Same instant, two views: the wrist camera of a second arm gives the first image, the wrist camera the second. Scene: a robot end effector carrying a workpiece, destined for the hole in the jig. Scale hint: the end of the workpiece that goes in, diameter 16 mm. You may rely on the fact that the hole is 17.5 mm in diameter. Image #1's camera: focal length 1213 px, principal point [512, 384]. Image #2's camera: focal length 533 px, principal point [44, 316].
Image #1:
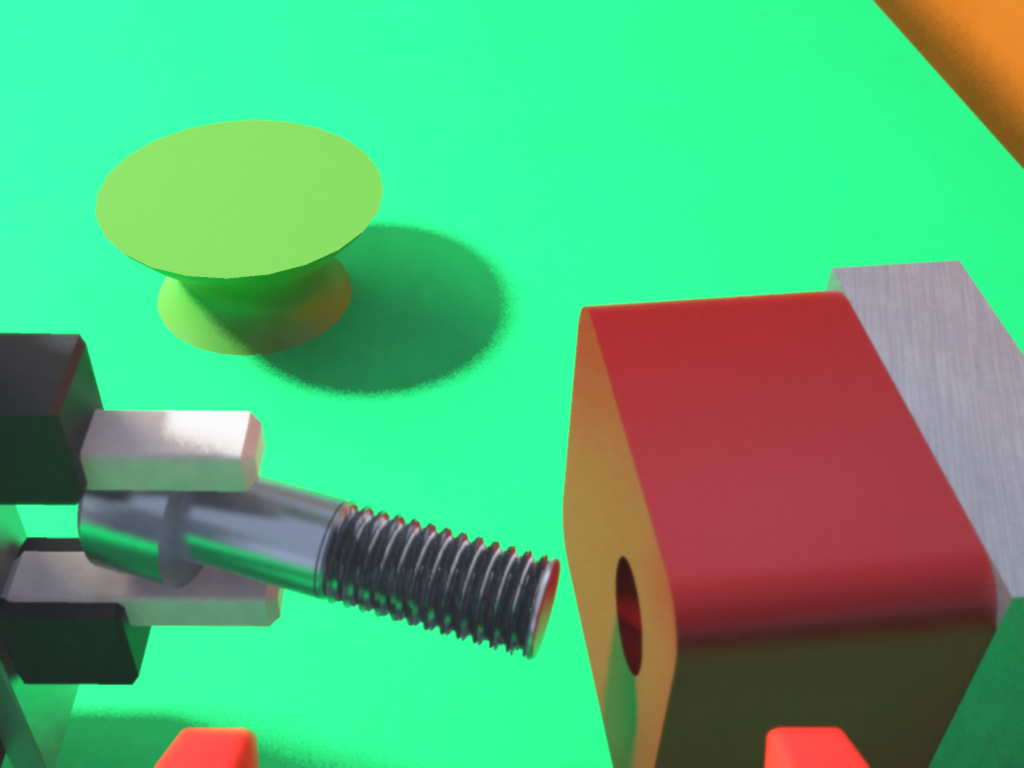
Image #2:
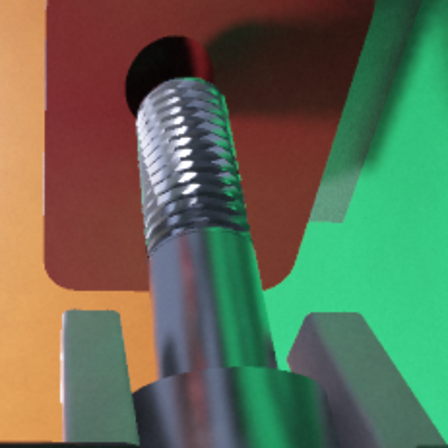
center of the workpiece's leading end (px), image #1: [547, 609]
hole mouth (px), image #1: [628, 615]
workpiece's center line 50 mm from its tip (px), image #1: [237, 522]
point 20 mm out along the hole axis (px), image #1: [493, 628]
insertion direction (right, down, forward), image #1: [0.99, -0.07, 0.12]
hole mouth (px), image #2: [169, 85]
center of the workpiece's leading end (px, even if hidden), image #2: [179, 113]
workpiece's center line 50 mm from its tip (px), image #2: [213, 362]
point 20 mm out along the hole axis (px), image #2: [191, 110]
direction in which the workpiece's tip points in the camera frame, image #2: [0.04, -0.86, 0.51]
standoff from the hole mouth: 11.8 mm
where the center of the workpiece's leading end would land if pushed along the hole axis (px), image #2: [167, 98]
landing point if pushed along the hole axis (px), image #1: [625, 602]
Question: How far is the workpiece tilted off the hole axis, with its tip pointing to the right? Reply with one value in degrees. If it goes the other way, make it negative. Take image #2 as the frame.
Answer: 2
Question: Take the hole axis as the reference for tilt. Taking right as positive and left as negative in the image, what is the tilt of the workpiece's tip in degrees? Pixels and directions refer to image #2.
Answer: 2°
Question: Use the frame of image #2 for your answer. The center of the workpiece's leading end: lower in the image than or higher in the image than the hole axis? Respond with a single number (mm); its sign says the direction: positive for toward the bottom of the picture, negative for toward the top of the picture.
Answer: 2.5
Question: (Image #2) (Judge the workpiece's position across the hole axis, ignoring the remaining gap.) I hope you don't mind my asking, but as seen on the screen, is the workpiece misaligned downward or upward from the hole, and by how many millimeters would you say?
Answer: Downward, 2.5 mm
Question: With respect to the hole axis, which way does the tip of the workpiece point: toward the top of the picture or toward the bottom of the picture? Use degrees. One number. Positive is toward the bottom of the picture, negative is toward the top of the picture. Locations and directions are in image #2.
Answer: -25
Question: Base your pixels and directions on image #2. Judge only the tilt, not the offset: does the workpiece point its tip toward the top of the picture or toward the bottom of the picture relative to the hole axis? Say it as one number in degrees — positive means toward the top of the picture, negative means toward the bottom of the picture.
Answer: 25
